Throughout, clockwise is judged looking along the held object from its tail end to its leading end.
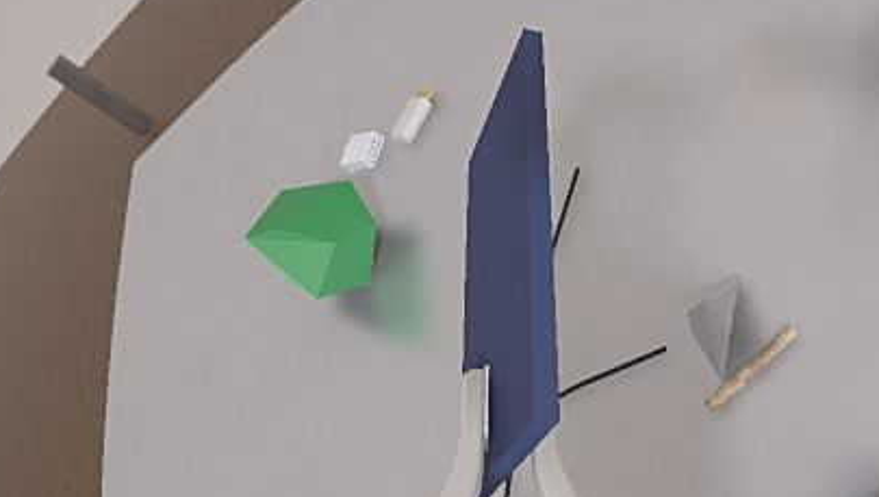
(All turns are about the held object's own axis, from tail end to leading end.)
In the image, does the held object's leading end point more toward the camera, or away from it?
Away
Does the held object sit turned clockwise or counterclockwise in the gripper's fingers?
Clockwise
